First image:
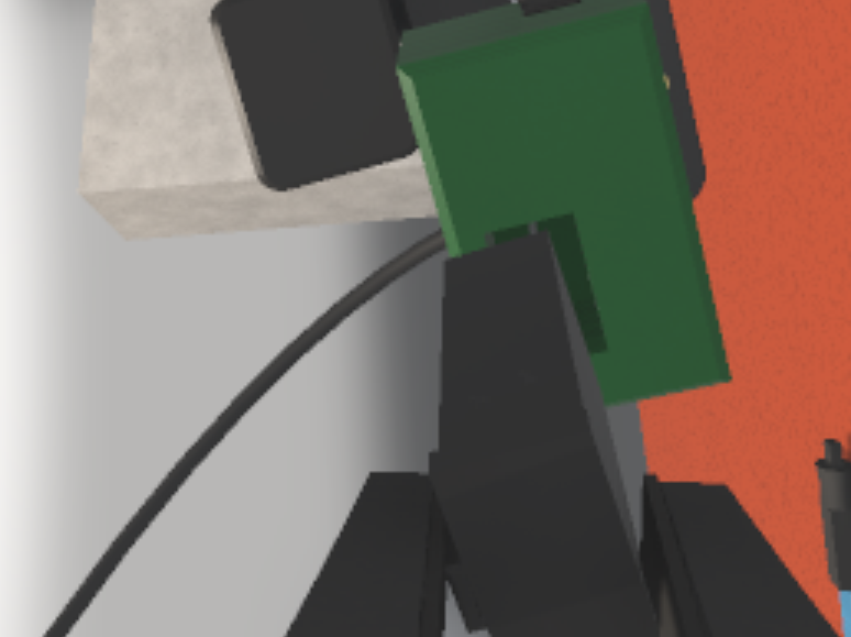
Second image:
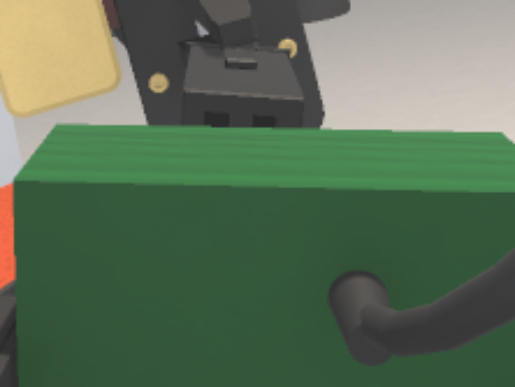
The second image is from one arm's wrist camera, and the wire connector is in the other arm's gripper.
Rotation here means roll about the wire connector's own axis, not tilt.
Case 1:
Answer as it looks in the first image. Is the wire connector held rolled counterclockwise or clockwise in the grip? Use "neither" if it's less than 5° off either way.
Counterclockwise

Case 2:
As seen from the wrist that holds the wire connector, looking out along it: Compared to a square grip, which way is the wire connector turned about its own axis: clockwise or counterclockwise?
Counterclockwise

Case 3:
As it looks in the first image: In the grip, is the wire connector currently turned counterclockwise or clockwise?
Counterclockwise
